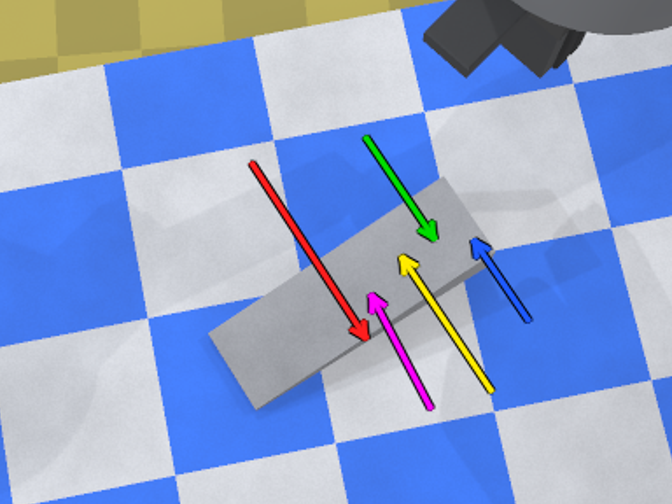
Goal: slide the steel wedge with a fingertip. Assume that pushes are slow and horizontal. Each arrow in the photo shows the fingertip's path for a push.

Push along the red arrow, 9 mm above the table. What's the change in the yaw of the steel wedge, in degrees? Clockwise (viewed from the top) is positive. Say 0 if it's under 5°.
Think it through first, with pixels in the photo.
The push goes from (252, 163) to (365, 337).
In the photo, it goes mostly down.
The center of mass is at (378, 277).
The push's line passes left of the center of mass.
Pushing down, left of the center of mass, turns it counterclockwise.
Answer: -48
